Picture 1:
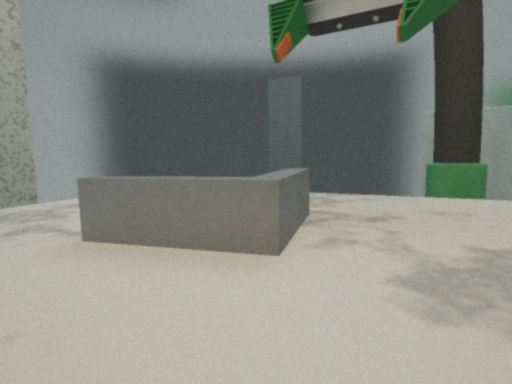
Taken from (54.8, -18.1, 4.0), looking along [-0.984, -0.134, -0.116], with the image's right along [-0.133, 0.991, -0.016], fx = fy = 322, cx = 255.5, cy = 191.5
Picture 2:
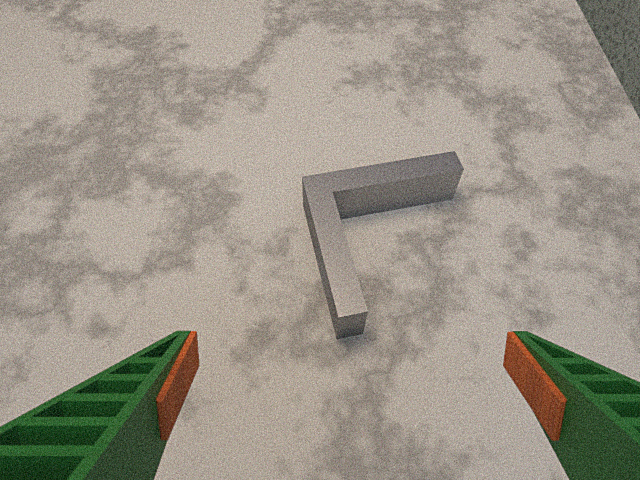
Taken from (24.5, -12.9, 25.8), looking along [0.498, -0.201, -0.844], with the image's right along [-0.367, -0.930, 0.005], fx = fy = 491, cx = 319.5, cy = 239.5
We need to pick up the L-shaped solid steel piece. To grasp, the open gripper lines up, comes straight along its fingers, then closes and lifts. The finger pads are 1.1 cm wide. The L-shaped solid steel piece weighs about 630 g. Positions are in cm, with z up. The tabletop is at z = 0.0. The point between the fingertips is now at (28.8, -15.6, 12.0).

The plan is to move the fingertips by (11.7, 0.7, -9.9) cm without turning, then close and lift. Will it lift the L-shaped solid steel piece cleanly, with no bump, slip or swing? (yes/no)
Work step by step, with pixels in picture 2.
Open fingertips: (171, 231) and (326, 231)
Their height above the table: 2.1 cm
Way in: a finger hits the L-shaped solid steel piece at (330, 252).
Answer: no
